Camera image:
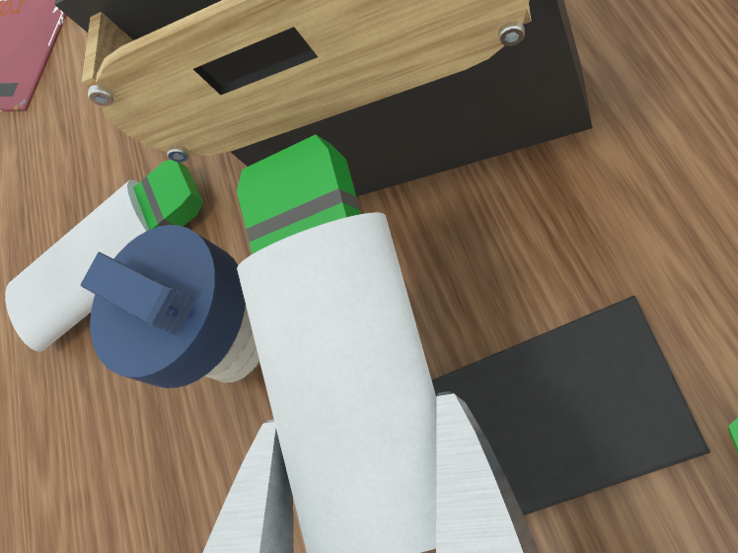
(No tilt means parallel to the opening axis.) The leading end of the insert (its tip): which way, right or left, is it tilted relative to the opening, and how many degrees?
Left, 14.5°

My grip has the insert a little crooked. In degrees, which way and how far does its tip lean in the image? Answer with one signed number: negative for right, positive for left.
14.5°

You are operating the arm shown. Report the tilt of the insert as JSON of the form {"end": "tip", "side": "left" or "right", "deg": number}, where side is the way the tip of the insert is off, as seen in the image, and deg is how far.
{"end": "tip", "side": "left", "deg": 14.5}

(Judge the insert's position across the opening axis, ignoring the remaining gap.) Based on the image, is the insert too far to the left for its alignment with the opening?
No

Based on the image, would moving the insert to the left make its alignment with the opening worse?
No

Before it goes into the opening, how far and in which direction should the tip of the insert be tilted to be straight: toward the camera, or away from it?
9.2° away from the camera

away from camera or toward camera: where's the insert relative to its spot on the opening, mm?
away from camera, 14.3 mm

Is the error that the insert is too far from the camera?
Yes

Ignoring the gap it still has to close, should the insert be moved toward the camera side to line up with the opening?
Yes
